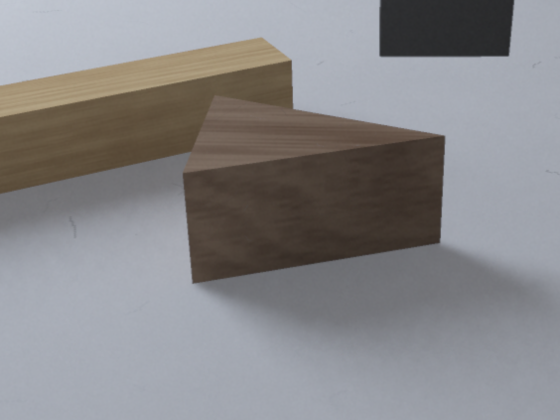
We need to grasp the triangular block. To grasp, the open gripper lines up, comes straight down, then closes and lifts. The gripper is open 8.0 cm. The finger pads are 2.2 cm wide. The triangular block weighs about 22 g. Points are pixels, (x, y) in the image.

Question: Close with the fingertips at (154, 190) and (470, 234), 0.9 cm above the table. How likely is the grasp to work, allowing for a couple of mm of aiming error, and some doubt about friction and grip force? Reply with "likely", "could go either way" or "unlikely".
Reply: could go either way
